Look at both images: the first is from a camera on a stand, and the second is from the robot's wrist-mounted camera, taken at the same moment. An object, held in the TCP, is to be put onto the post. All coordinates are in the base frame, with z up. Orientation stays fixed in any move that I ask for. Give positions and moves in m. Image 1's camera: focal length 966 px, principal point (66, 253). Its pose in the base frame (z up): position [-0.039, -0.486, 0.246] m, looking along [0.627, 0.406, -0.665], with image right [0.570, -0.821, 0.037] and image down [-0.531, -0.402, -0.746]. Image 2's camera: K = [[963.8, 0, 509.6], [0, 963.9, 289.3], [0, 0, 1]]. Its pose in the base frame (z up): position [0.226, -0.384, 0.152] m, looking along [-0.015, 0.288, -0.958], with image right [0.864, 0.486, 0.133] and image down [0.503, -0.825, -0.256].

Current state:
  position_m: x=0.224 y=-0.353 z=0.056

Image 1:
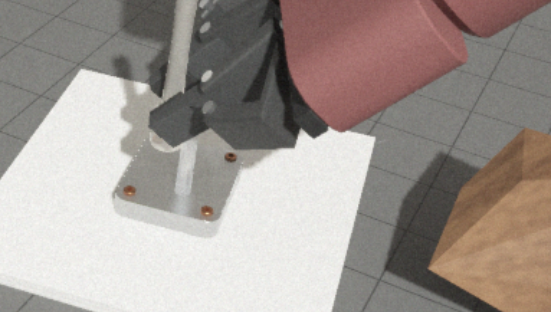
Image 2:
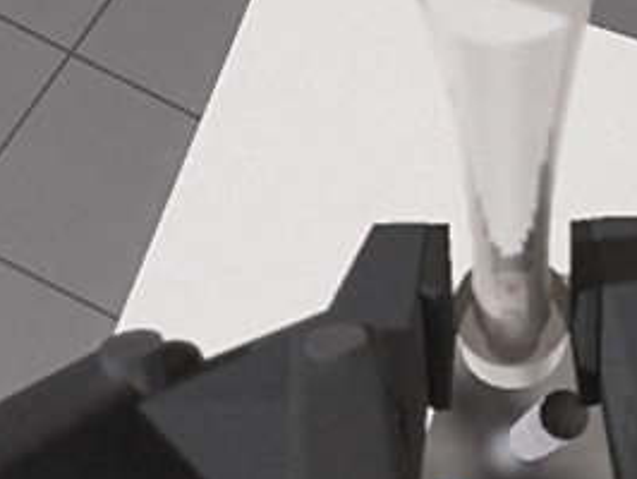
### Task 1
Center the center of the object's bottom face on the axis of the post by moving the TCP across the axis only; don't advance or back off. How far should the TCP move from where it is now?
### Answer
x=0.010 y=-0.005 z=0.000
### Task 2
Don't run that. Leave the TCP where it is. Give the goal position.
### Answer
x=0.224 y=-0.353 z=0.056
